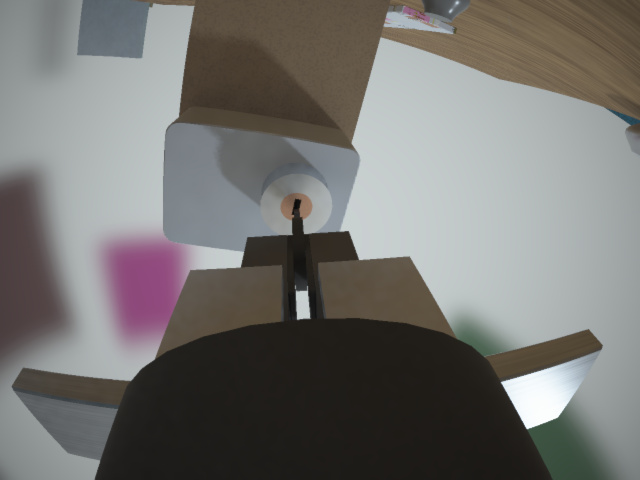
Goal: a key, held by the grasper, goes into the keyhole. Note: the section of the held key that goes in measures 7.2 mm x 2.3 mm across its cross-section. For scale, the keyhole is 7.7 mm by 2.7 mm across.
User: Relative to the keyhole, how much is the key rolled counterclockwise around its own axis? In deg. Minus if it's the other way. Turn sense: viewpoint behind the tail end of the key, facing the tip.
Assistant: 14

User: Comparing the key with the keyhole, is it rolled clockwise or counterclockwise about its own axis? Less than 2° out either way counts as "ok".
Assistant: Counterclockwise

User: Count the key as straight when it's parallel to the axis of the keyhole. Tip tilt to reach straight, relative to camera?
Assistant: 6° toward the camera.

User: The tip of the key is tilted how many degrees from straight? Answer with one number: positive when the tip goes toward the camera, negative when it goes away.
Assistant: -6°
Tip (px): (296, 211)
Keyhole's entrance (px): (296, 207)
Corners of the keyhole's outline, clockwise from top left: (295, 198), (301, 199), (297, 215), (291, 214)
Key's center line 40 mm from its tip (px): (299, 263)
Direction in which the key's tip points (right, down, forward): [-0.08, -0.45, 0.89]
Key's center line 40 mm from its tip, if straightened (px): (304, 274)
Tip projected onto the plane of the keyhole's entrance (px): (296, 207)
